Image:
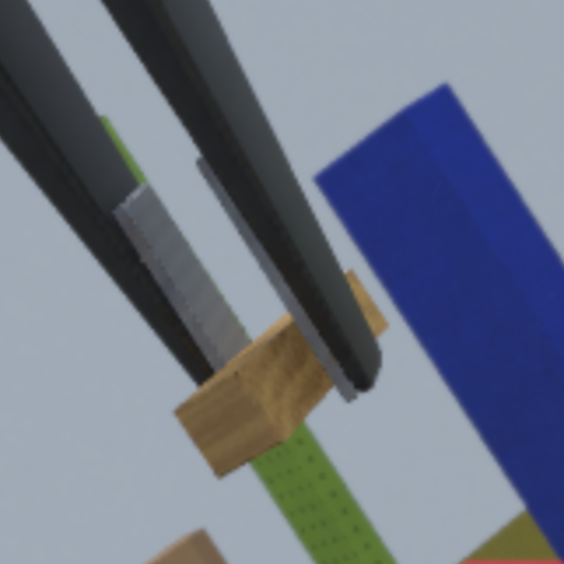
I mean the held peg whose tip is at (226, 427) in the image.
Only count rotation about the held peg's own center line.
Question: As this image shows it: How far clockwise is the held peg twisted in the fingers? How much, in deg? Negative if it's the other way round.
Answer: -4
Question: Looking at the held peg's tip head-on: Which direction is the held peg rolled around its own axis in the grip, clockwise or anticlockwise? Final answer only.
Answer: Anticlockwise
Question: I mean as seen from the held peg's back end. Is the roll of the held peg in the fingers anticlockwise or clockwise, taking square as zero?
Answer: Clockwise
